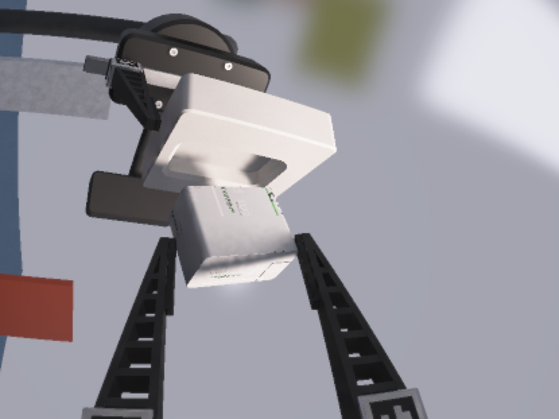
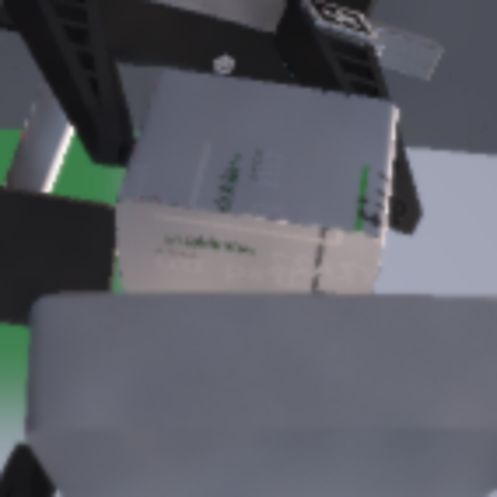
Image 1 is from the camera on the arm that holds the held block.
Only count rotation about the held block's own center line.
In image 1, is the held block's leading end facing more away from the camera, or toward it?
Away
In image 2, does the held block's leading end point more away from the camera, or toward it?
Toward
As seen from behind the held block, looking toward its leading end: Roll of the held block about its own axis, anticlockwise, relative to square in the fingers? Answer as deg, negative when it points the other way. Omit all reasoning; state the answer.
-22
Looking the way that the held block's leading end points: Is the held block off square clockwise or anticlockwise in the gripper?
Clockwise
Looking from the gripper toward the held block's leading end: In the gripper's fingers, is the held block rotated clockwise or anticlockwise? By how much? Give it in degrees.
Clockwise, 22°
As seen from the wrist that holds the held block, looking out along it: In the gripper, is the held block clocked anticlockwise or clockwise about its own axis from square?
Clockwise
